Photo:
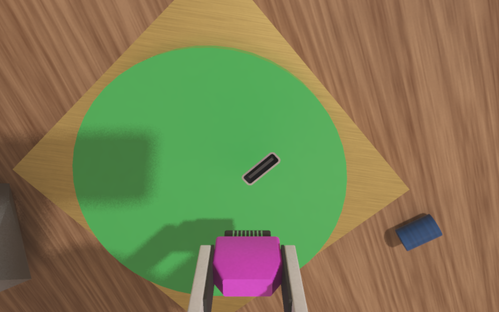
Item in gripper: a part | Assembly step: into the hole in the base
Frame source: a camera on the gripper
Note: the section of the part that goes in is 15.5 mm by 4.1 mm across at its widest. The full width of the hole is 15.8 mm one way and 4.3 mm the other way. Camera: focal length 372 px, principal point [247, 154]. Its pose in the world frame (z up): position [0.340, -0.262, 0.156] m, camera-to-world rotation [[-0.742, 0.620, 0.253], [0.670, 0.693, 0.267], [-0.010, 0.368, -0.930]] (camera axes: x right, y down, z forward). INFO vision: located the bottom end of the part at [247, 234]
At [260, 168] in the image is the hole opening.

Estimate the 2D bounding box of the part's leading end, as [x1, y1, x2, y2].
[224, 229, 270, 239]

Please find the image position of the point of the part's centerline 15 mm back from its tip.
[247, 263]

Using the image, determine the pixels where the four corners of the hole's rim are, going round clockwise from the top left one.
[242, 177], [272, 152], [279, 160], [249, 184]

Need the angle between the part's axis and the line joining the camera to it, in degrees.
34°

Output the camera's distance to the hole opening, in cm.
14.9 cm

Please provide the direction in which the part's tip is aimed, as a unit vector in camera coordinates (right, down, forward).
[0.00, -0.37, 0.93]

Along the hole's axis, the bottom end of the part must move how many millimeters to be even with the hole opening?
28 mm

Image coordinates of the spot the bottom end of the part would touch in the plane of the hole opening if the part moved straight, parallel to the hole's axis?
[248, 195]

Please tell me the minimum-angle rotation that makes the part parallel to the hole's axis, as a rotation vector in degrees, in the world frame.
[1, 0, 0]

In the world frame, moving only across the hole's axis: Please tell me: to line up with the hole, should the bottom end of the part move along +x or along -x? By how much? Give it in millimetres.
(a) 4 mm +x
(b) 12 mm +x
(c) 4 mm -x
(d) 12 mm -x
d

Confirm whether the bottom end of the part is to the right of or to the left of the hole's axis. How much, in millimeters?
Left, 5 mm

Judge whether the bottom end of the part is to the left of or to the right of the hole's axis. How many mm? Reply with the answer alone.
Left, 5 mm

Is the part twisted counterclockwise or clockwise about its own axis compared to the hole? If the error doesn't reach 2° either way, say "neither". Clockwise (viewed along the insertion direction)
Clockwise

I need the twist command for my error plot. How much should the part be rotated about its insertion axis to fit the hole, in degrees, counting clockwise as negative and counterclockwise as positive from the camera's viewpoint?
42°

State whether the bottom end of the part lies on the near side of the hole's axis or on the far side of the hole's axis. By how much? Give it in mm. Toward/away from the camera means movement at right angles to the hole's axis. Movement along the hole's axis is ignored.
Far side, 12 mm

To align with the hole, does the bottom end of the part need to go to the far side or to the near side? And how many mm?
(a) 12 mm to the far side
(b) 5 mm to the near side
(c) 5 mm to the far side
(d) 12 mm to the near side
d

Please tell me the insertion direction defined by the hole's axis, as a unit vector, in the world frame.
[0.00, 0.00, -1.00]
